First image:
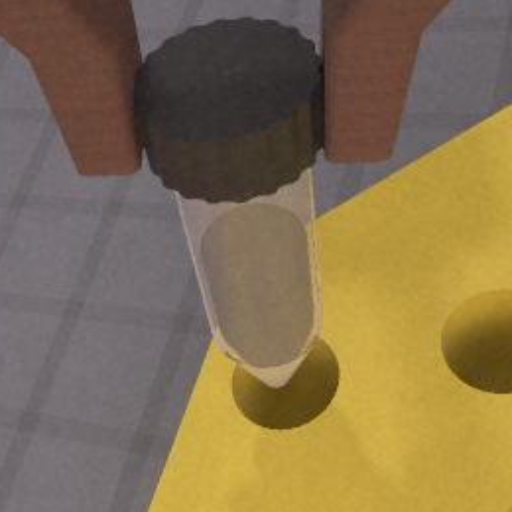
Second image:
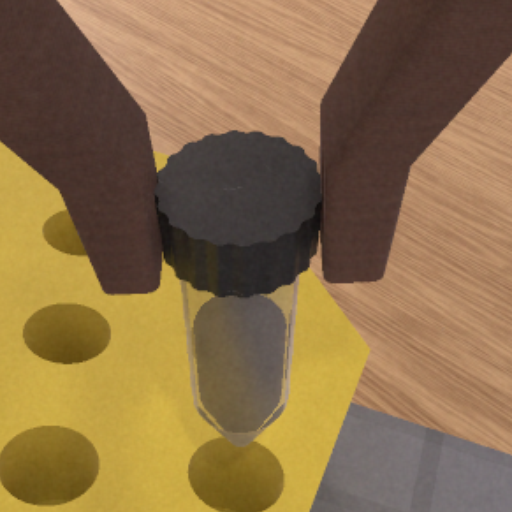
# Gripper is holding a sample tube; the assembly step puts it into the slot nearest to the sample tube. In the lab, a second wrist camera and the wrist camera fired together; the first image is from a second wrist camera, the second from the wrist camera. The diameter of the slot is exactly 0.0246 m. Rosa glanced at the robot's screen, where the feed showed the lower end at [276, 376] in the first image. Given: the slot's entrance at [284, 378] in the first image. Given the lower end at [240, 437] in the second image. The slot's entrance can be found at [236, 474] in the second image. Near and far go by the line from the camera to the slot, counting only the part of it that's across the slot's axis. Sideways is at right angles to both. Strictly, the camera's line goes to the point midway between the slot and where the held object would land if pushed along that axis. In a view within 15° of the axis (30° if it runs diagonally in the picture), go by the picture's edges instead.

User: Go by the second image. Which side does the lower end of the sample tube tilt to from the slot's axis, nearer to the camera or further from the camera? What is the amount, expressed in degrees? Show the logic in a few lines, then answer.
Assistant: If it were straight, the sample tube would be seen about 40° from end-on
It's seen about 32° from end-on
Its top leans 40 - 32 = 8° nearer to the camera, so its lower end points further from the camera
Answer: 8° further
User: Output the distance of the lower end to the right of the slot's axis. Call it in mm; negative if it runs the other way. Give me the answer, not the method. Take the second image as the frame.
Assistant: -1.1
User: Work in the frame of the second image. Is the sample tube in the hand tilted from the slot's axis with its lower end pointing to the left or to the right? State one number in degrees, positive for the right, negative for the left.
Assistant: 7
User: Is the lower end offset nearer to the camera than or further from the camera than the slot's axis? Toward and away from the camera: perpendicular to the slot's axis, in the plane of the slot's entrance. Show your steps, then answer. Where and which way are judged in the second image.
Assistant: The second image: lower end at [240, 437], slot at [236, 474]
The first image: lower end at [276, 376], slot at [284, 378]
Let g be the gap along the axis, d the offset away from the second image's camera, and s the offset to the right in the second image
s ≈ -1.1 mm
In the second image it looks 9.0 mm out along the axis: 0.6 g + 0.8 d = 9.0
In the first image it looks 1.1 mm out along the axis: 0.48 g - 0.73 d + 0.49 s = 1.1
Solving: g = 9.6 mm, d = 4.1 mm
Answer: Further
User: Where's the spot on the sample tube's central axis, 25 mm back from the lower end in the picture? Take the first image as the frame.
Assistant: [263, 303]
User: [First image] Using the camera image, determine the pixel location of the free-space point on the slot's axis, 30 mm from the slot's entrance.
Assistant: [248, 312]
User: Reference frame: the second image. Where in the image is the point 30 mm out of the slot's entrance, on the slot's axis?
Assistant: [255, 394]
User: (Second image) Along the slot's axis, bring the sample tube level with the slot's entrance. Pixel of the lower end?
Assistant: [235, 461]
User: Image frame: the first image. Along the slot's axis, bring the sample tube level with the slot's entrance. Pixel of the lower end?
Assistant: [286, 395]
